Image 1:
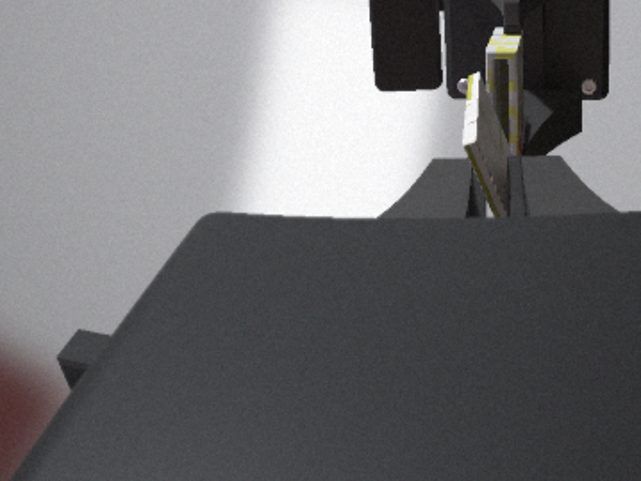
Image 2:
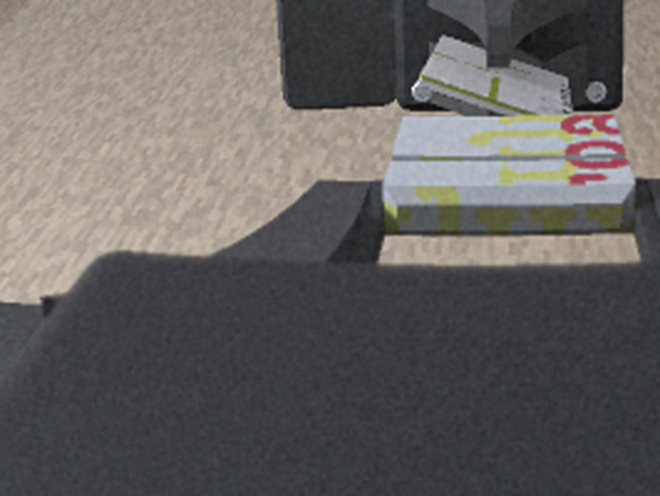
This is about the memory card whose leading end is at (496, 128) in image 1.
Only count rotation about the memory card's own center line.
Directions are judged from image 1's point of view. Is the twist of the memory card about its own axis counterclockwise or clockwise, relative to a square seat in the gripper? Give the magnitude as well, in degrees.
Counterclockwise, 19°
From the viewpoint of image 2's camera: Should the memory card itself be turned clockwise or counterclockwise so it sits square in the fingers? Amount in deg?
Counterclockwise, 19°
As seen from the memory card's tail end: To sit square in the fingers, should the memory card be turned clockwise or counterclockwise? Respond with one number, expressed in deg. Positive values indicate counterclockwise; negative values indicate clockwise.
-19
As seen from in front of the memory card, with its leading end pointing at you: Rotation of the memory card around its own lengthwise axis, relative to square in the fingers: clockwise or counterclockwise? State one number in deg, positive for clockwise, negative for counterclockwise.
19
